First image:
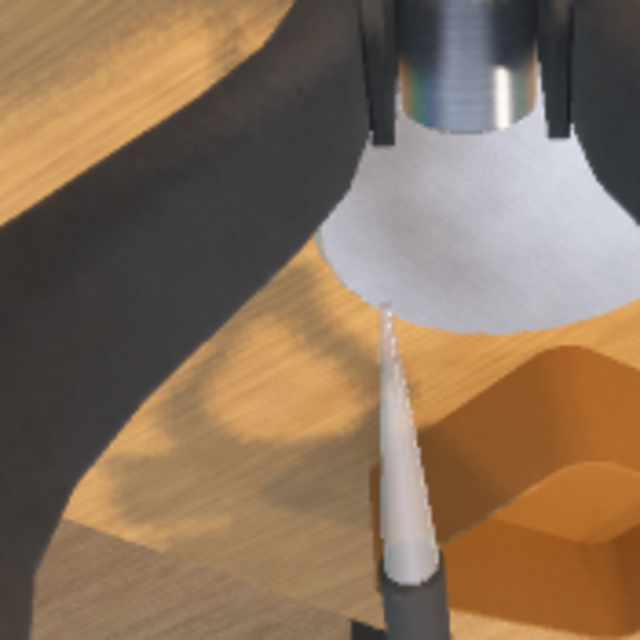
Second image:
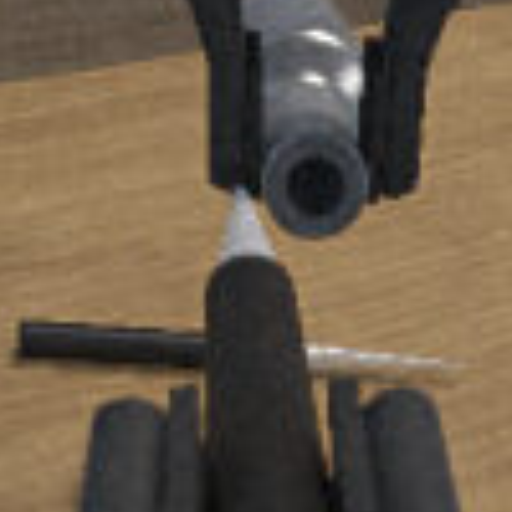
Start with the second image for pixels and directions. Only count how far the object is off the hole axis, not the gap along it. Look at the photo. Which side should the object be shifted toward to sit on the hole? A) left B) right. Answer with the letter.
B

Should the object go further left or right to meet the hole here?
right

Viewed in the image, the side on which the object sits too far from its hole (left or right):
Left

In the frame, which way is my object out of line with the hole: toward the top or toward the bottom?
top

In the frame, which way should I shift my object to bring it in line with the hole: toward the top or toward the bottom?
bottom
